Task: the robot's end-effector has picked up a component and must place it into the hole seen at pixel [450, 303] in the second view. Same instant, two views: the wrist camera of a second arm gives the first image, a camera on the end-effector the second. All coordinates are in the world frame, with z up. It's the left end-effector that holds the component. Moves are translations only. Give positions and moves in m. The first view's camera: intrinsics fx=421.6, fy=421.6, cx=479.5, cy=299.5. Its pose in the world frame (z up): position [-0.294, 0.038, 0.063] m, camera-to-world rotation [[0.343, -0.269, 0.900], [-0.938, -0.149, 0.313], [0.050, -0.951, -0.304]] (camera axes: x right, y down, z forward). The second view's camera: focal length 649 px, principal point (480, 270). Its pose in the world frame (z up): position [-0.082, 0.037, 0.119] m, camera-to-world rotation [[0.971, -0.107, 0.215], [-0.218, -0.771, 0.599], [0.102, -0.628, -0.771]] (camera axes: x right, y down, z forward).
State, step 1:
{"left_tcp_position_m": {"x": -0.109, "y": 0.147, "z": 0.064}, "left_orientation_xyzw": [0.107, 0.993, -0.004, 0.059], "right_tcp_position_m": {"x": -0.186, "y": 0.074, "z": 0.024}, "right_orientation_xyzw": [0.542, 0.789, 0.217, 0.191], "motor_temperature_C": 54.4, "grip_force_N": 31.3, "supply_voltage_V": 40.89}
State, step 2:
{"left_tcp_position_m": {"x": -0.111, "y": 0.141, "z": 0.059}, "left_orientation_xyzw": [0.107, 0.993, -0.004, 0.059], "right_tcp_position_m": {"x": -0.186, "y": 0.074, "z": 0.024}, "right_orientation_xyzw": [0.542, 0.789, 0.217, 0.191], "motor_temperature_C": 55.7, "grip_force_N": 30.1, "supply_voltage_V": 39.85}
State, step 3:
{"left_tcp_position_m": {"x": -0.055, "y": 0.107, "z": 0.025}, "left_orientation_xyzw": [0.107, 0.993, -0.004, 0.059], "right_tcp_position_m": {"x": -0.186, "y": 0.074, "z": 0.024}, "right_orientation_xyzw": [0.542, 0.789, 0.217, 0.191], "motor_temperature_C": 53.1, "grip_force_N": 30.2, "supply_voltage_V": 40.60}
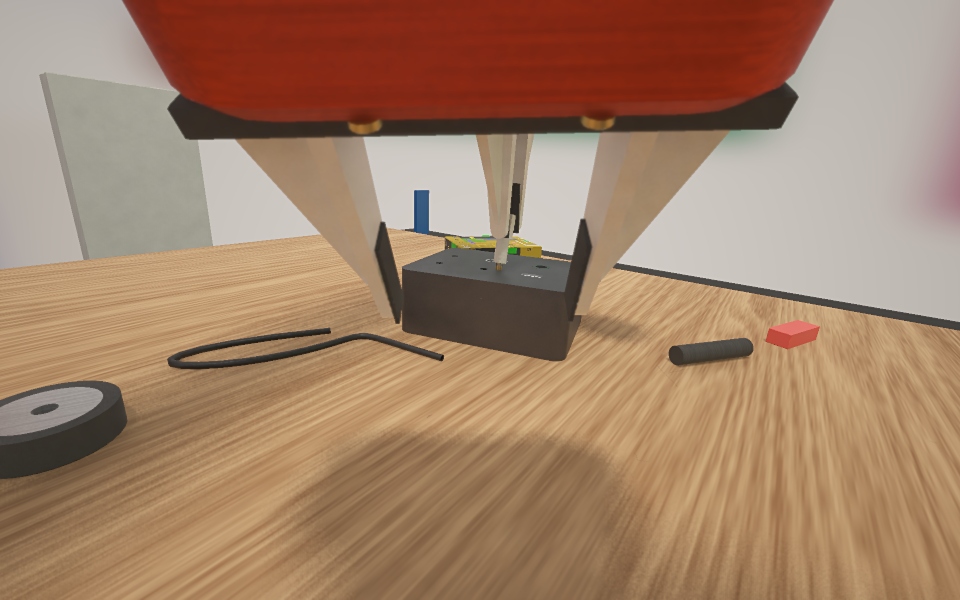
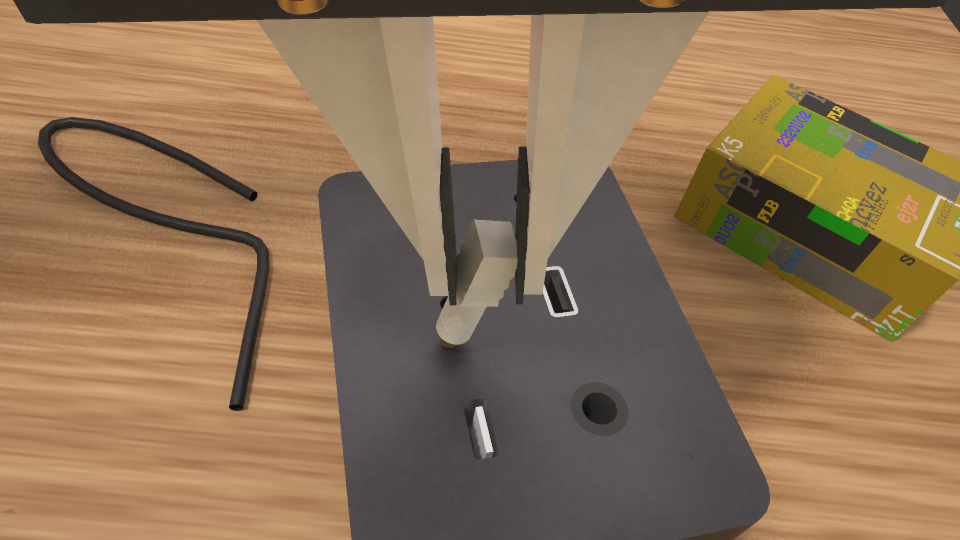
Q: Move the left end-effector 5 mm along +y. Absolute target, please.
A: {"x": -0.055, "y": 0.112, "z": 0.025}
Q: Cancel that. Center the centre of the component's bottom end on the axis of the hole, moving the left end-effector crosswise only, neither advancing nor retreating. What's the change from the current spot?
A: {"x": 0.003, "y": 0.010, "z": 0.000}
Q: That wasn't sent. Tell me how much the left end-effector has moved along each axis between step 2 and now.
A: {"x": 0.056, "y": -0.034, "z": -0.034}
